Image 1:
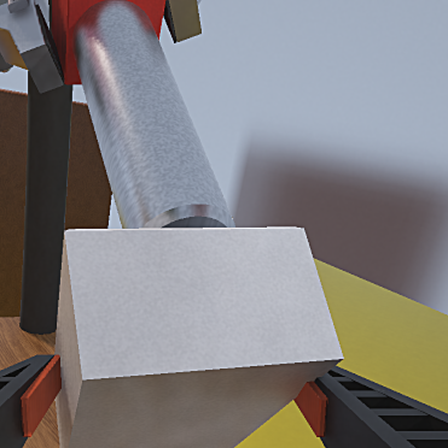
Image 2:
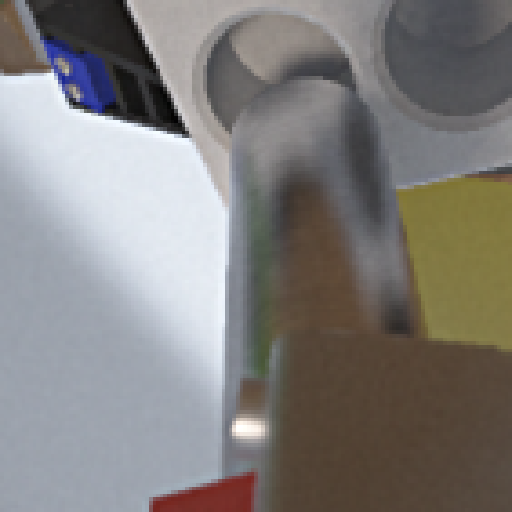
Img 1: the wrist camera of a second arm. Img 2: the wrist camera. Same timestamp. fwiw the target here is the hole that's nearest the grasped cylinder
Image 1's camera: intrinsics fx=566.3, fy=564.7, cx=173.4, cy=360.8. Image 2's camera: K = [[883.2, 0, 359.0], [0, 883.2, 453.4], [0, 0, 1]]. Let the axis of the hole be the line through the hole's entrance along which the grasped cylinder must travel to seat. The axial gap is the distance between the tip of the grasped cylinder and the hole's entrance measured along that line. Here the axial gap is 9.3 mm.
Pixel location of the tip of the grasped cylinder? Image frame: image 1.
(185, 251)

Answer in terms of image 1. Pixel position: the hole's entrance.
(170, 275)

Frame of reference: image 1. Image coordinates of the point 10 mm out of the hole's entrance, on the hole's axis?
(163, 240)

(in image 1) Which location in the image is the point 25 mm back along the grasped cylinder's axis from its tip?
(162, 183)

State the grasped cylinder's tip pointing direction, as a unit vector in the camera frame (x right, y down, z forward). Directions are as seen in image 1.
[0.25, 0.84, -0.48]

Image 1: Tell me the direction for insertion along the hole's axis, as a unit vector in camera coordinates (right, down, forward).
[0.17, 0.92, -0.36]

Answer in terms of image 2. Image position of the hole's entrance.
(279, 95)

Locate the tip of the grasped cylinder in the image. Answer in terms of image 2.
(307, 150)

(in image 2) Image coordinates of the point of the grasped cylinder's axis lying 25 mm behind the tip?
(314, 221)

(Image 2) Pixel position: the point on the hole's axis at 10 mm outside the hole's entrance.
(273, 124)

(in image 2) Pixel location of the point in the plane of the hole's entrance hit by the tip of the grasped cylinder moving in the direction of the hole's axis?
(311, 122)

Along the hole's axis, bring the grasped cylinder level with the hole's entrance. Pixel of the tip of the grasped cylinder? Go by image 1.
(192, 282)

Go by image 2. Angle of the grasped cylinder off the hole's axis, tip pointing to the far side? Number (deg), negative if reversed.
7

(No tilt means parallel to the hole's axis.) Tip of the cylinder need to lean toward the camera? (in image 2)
Yes

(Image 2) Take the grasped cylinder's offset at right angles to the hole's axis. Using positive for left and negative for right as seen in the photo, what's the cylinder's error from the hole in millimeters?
-7 mm

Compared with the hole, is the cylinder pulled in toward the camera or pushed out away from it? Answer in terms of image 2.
Pushed out

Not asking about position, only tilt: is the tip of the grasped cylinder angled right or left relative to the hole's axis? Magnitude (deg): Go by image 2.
6° left

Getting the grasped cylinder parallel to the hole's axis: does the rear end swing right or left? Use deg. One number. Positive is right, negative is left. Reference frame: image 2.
-6

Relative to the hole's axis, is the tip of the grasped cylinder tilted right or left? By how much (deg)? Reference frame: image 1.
5° right

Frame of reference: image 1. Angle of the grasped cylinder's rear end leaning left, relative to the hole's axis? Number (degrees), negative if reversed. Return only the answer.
5
